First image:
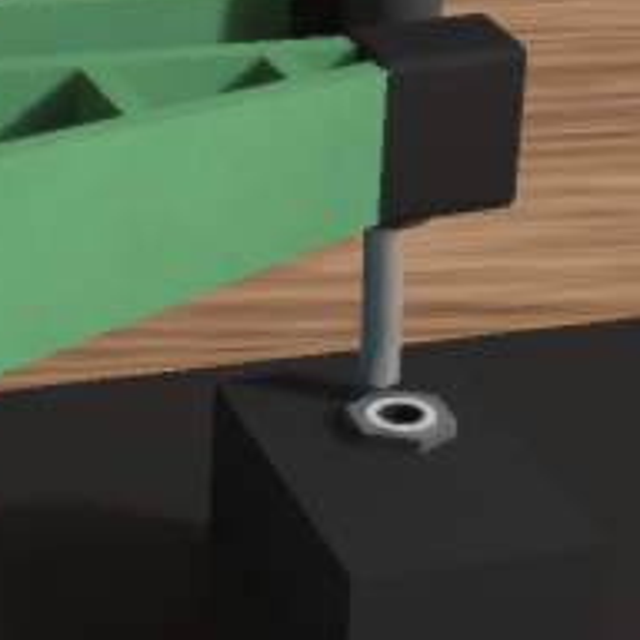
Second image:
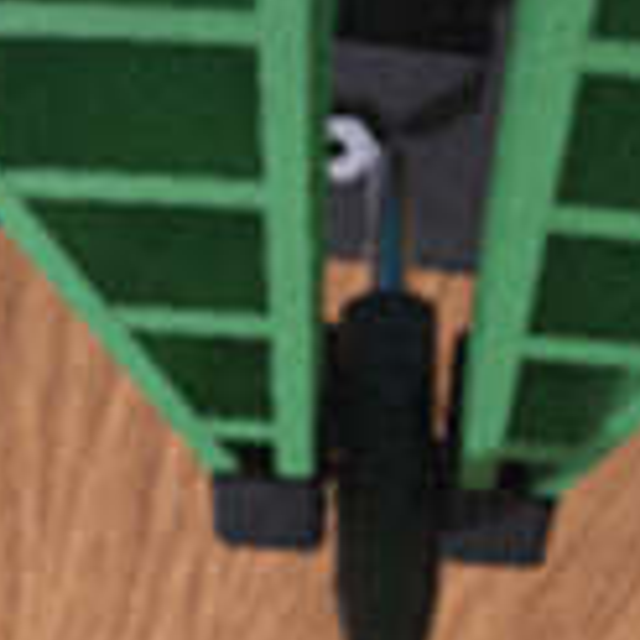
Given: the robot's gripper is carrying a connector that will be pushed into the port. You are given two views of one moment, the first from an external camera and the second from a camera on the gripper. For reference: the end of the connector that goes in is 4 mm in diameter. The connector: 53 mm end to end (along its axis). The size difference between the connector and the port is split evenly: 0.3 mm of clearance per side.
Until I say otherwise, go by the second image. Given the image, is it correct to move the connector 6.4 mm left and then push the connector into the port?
No. Swing the connector's tail end 4 degrees left, pivoting on its tip. Then make that move, and slide it straight in.
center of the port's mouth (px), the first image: (401, 414)
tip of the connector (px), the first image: (379, 382)
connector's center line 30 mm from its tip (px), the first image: (389, 94)
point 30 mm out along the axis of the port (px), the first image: (420, 129)
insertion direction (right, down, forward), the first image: [-0.02, 0.87, 0.49]
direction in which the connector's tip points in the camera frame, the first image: [0.01, 0.90, 0.44]
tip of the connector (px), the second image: (390, 158)
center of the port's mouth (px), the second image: (324, 148)
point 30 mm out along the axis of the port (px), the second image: (295, 418)
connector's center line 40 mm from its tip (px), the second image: (387, 531)
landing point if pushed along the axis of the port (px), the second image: (390, 156)
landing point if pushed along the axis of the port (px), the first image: (378, 384)

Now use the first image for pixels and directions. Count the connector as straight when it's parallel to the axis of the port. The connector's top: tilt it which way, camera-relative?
Toward the camera.

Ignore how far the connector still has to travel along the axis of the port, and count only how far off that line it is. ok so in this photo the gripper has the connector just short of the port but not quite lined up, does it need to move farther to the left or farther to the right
farther to the right

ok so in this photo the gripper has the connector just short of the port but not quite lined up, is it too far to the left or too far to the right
too far to the left
